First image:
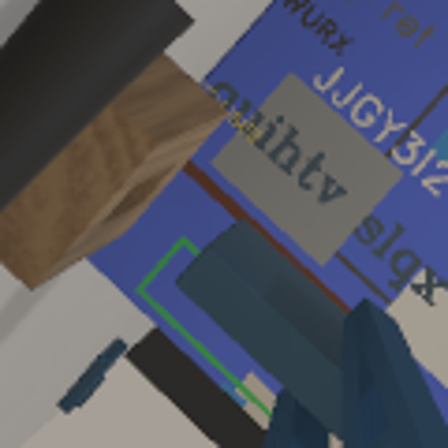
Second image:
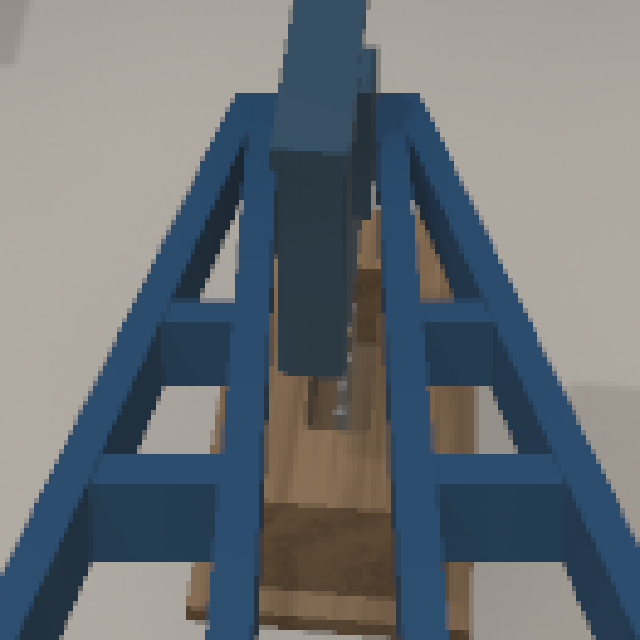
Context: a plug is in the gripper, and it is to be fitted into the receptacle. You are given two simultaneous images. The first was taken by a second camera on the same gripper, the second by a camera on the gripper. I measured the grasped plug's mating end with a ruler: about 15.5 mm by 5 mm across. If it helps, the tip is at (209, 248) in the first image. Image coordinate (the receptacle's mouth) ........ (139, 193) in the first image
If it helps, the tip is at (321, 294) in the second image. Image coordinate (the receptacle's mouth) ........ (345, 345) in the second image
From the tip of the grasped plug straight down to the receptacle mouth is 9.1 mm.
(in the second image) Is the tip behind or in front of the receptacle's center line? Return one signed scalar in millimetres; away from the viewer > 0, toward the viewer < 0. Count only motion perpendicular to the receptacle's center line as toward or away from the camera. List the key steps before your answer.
The second image: tip at (321, 294), receptacle at (345, 345)
The first image: tip at (209, 248), receptacle at (139, 193)
Let g be the gap along the axis, d the offset away from the second image's camera, and s the offset to the right in the second image
s ≈ -1.9 mm
In the second image it looks 3.7 mm out along the axis: 0.62 g + 0.79 d + 0.01 s = 3.7
In the first image it looks 8.7 mm out along the axis: 0.99 g + 0.1 d + 0.04 s = 8.7
Solving: g = 9.1 mm, d = -2.4 mm
Final answer: -2.4
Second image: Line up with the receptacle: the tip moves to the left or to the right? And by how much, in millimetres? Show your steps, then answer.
Tip at (321, 294), receptacle at (345, 345)
Gap along the axis ≈ 9.1 mm
Pushed straight in, it lands at (322, 370)
Its miss has a component of 23.1 px to the left
Scale that way ≈ 12.29 px/mm
Offset = 23.1 / 12.29 = 1.9 mm
Final answer: 1.9 mm right
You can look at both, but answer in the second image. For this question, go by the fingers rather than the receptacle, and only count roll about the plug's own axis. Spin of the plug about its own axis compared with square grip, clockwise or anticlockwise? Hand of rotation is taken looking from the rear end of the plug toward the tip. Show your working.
Across its tip, its midline runs from (290, 291) to (353, 296)
Square in the fingers, that would run from (290, 294) to (353, 294)
So it's rolled about 6° clockwise
Final answer: Clockwise
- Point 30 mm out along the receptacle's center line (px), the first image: (360, 401)
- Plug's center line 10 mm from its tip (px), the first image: (284, 318)
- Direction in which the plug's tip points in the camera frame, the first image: [-0.74, -0.66, 0.13]
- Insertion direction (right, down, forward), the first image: [-0.74, -0.66, 0.13]
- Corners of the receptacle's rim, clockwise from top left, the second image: (322, 264), (383, 269), (370, 433), (303, 428)
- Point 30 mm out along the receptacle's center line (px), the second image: (347, 74)
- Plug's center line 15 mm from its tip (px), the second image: (321, 156)
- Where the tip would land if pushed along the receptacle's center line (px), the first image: (142, 185)
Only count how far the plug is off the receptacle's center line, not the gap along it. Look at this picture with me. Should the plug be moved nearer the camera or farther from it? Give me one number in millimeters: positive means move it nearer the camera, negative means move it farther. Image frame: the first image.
-3.0 mm
